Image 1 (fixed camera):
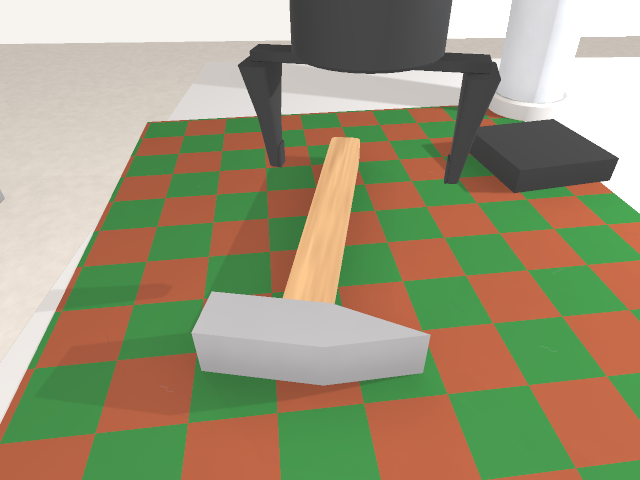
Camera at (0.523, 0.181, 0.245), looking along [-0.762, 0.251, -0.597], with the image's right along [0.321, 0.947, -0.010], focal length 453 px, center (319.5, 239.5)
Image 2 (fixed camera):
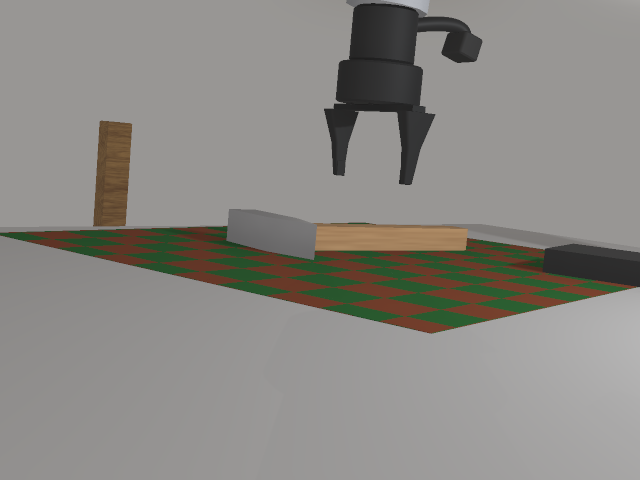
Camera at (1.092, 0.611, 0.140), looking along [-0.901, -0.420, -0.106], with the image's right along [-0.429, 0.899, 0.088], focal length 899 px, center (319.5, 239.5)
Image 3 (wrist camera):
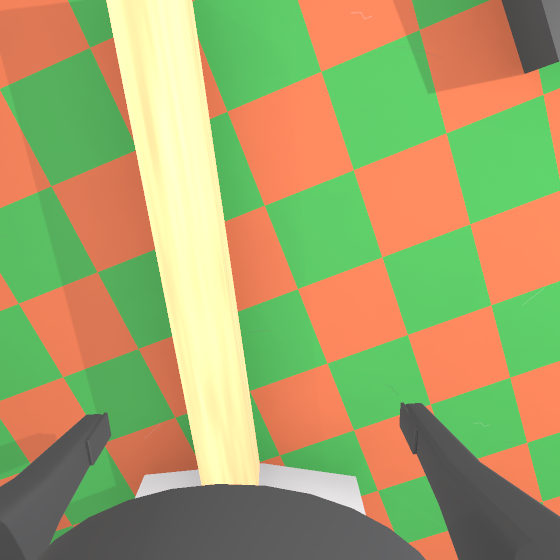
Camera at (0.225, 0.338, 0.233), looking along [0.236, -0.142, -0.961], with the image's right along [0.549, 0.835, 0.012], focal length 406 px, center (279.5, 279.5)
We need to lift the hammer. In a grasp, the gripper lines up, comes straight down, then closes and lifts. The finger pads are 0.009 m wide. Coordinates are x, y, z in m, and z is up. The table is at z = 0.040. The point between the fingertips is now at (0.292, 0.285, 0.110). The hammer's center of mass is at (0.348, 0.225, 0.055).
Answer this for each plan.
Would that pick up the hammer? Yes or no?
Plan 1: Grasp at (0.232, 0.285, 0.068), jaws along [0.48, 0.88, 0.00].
No
